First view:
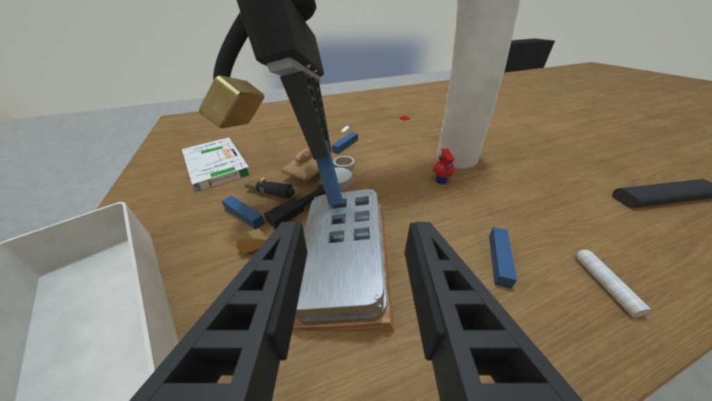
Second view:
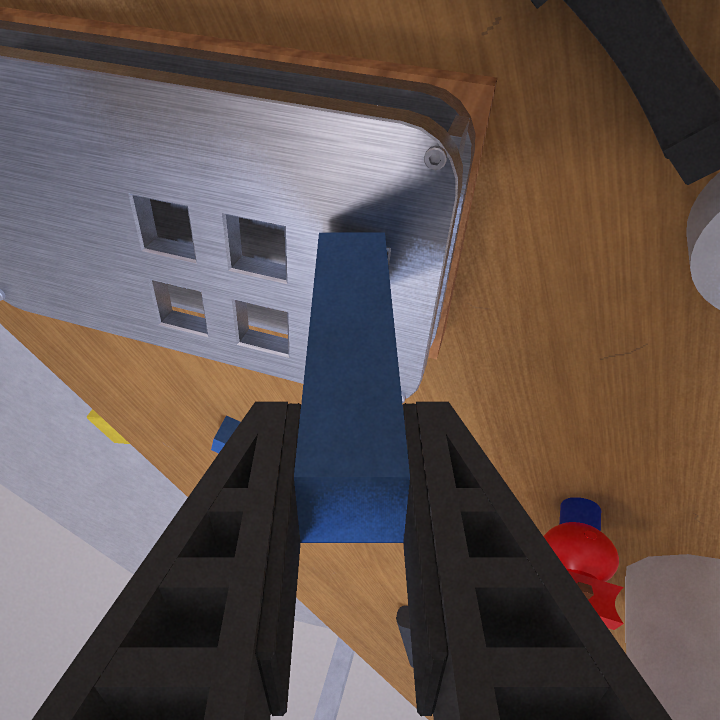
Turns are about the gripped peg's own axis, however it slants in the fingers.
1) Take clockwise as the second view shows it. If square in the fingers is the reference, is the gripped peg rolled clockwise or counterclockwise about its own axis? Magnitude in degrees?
0.0°
